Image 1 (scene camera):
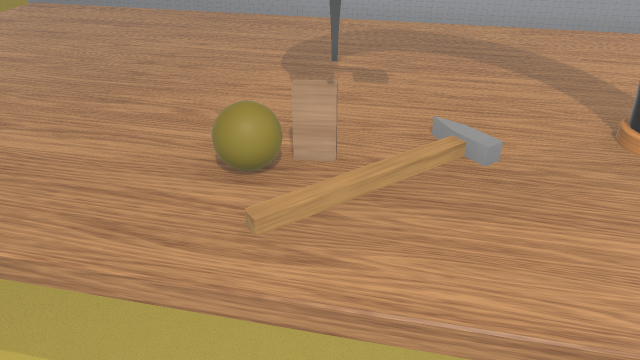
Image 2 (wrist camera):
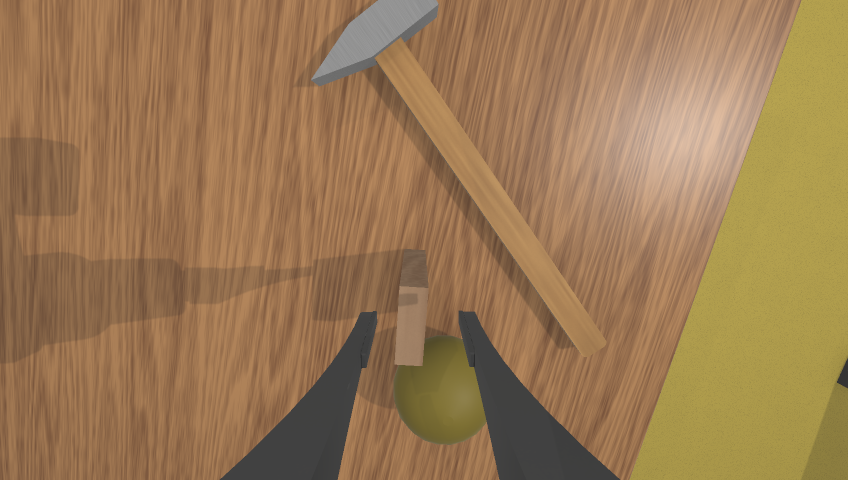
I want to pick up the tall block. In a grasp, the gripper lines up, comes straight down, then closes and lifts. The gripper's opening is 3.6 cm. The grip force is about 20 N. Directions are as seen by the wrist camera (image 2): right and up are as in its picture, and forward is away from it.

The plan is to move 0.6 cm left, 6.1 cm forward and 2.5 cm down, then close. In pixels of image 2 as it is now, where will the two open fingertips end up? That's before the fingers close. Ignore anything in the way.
(379, 339) and (439, 338)

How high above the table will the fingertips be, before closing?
5.9 cm

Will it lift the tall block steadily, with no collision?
Yes
